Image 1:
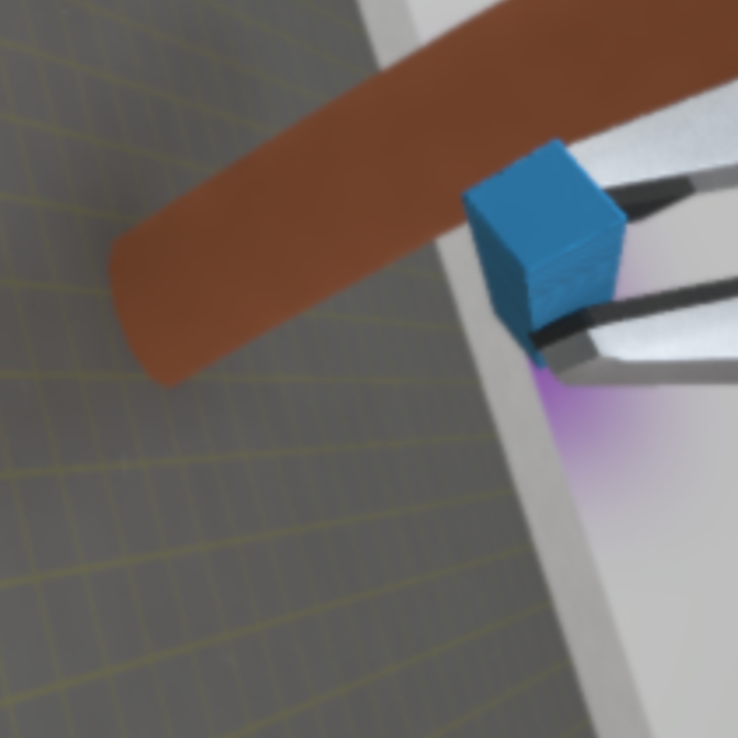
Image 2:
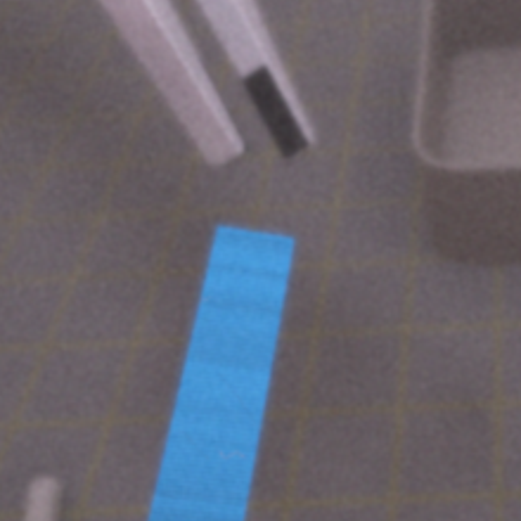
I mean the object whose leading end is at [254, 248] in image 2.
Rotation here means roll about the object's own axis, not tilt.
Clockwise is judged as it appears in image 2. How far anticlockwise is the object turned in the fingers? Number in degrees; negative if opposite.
-10
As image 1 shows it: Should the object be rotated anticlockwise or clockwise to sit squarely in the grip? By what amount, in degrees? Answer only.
Clockwise, 10°
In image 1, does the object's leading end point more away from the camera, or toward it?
Toward
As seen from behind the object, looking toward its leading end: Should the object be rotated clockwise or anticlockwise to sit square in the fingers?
Anticlockwise
